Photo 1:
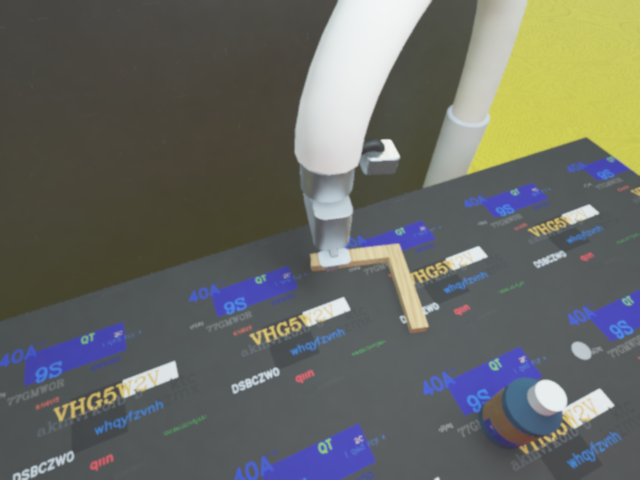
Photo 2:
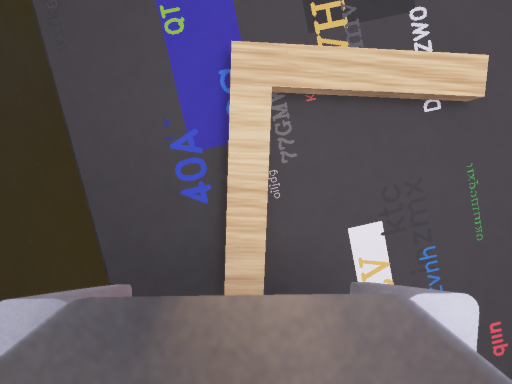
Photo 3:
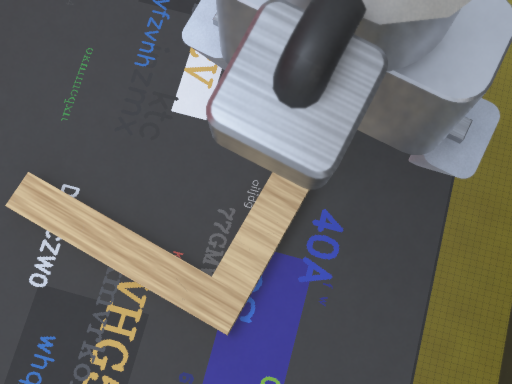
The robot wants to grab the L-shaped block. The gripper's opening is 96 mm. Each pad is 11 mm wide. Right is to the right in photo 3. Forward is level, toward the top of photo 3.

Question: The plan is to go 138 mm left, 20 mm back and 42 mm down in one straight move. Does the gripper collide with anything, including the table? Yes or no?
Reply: No
